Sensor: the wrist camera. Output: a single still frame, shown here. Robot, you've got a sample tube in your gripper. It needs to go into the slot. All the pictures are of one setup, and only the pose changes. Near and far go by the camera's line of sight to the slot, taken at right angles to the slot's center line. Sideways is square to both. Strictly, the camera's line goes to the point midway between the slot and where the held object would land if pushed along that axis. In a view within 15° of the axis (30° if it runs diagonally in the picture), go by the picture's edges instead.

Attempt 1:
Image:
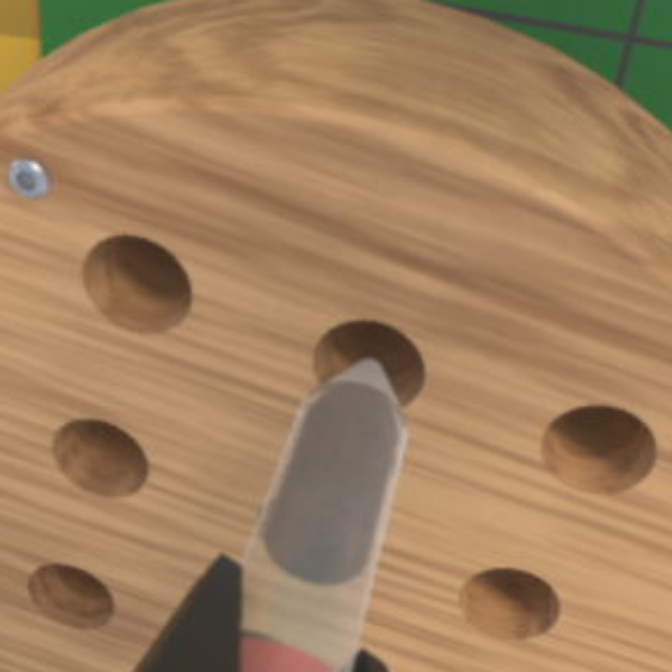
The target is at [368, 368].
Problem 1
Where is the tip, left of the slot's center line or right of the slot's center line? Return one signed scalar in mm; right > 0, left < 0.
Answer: 0.2
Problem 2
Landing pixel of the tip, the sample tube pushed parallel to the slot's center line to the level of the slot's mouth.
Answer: [369, 369]

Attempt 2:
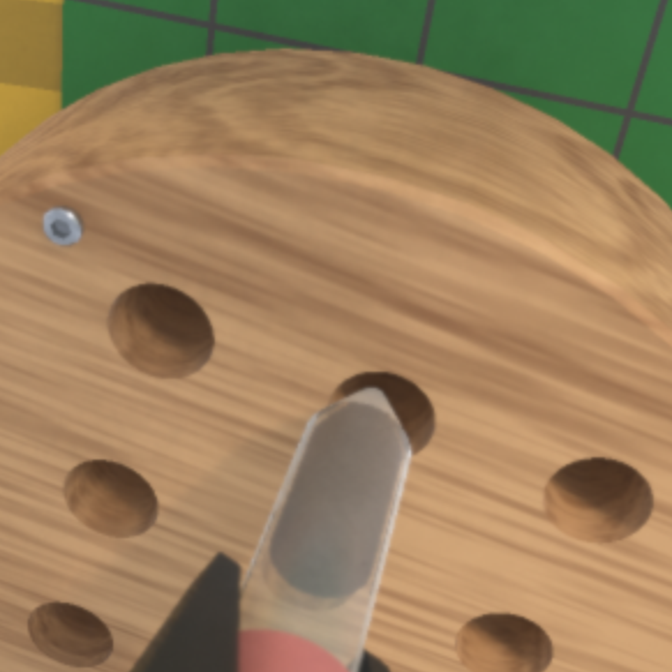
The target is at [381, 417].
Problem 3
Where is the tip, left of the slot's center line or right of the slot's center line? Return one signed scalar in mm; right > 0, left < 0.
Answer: -2.2
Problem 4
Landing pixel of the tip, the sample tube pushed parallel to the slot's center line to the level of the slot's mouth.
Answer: [374, 389]

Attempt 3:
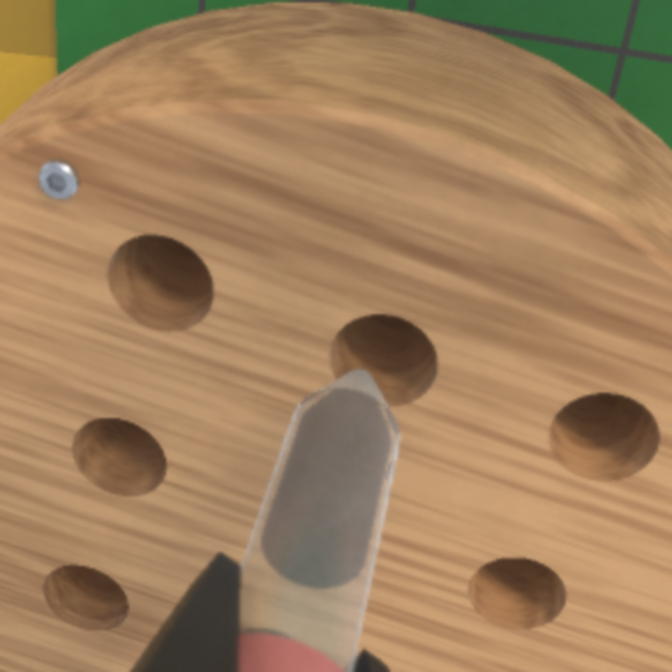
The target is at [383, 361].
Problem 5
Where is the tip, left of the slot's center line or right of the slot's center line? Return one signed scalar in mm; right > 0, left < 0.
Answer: -2.9
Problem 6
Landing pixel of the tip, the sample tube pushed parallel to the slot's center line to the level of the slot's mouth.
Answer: [367, 353]

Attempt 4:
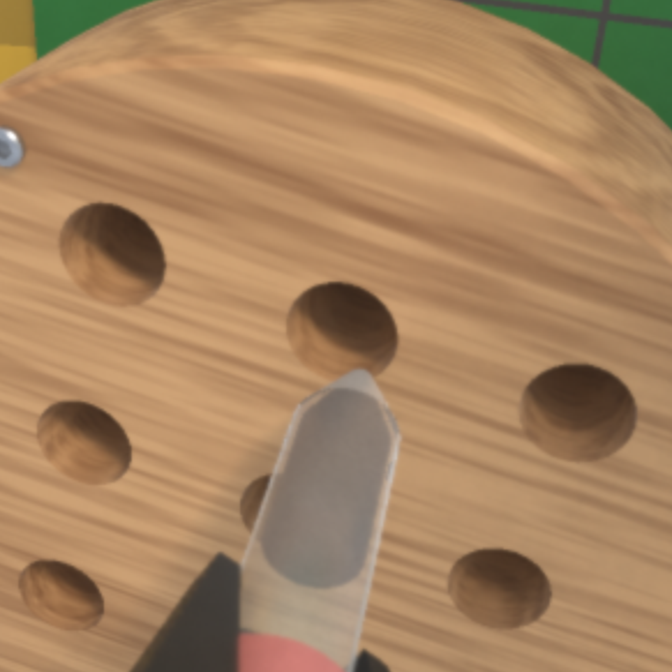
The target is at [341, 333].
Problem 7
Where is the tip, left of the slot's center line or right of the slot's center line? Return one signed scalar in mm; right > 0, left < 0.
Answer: 5.8
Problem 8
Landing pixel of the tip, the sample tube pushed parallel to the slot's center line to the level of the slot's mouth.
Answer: [361, 376]

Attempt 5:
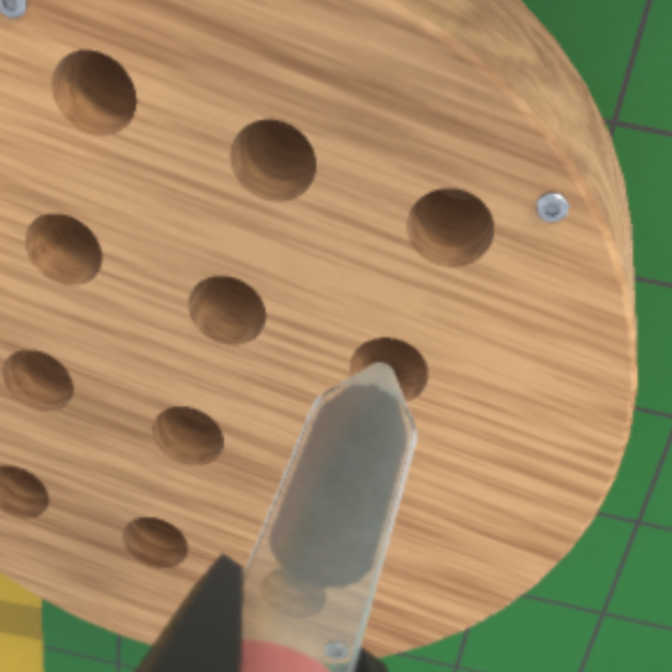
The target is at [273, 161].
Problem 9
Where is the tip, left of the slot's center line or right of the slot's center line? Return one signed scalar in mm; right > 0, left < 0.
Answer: 32.5
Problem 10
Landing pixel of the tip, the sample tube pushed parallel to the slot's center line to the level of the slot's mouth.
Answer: [429, 196]
